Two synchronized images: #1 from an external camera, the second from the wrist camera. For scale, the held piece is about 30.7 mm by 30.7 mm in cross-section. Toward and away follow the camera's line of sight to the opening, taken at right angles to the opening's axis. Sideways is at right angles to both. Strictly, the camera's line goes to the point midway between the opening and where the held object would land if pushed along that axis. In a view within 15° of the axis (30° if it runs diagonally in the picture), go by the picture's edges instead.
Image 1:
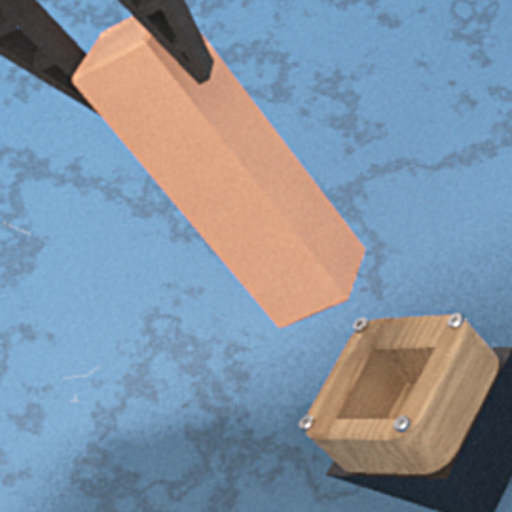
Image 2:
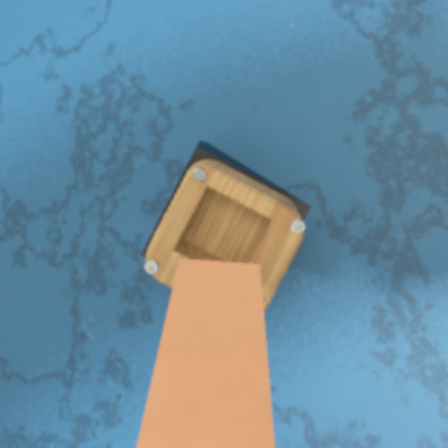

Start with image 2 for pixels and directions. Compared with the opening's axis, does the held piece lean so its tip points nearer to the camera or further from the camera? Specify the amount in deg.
8° nearer
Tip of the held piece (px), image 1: (324, 290)
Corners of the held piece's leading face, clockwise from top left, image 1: (302, 281), (364, 254), (347, 300), (284, 327)
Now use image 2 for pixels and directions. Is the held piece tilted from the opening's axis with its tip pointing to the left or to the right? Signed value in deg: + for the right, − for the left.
0
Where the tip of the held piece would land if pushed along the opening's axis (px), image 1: (389, 358)
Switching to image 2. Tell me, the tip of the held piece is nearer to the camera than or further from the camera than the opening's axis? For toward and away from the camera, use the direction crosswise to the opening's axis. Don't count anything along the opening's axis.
Further
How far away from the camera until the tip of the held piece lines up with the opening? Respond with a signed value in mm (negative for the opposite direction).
-12
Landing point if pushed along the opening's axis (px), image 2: (219, 260)
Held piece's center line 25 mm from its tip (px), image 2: (214, 338)
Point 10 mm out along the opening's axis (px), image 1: (367, 364)
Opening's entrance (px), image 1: (384, 381)
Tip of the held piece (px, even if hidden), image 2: (217, 296)
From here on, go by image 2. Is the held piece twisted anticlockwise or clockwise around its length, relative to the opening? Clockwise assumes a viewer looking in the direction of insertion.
Anticlockwise
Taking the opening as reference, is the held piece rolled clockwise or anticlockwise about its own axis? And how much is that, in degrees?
23° anticlockwise
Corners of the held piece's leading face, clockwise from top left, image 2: (182, 260), (256, 265), (250, 332), (178, 327)
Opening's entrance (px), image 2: (222, 235)
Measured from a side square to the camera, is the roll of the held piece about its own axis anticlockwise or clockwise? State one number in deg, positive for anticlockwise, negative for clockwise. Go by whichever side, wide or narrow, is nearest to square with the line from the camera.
0
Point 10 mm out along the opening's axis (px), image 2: (222, 242)
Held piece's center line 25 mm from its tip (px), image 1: (281, 237)
